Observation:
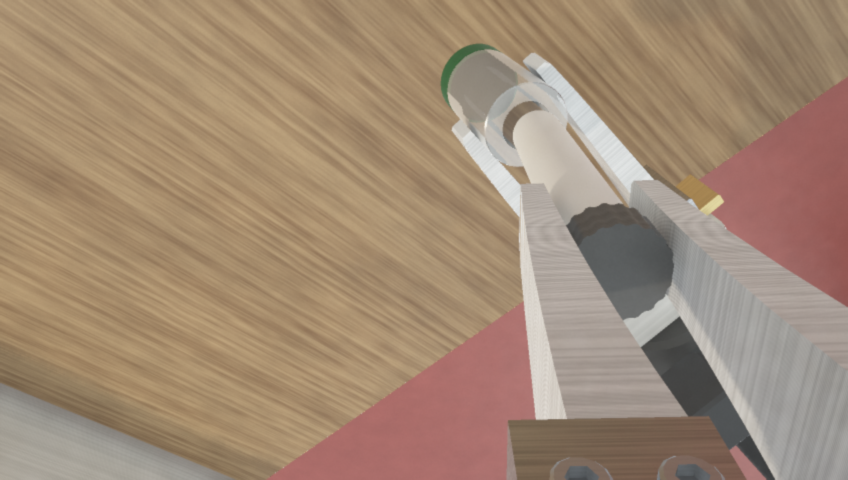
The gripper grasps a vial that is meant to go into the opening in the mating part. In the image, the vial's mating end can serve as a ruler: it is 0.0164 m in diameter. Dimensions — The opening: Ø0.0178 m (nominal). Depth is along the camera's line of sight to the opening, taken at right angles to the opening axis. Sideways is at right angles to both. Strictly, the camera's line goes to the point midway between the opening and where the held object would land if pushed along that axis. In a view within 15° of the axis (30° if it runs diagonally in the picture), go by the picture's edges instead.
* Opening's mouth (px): (526, 126)
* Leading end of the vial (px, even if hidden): (537, 134)
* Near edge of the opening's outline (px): (509, 111)
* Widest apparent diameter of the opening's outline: 53 px
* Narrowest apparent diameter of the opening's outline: 44 px
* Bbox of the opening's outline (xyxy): [502, 101, 550, 150]
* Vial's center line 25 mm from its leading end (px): (549, 155)
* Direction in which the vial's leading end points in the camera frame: [0.02, -0.41, 0.91]
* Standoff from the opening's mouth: 8.2 mm
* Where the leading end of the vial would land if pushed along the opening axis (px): (527, 125)

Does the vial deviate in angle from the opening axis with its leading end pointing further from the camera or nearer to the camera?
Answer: Further

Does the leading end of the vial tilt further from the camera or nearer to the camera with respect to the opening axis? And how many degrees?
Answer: 15° further

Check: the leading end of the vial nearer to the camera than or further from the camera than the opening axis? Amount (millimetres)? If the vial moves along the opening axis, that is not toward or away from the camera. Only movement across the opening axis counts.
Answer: 0.2 mm further

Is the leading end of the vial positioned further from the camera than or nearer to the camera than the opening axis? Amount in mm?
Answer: 0.2 mm further
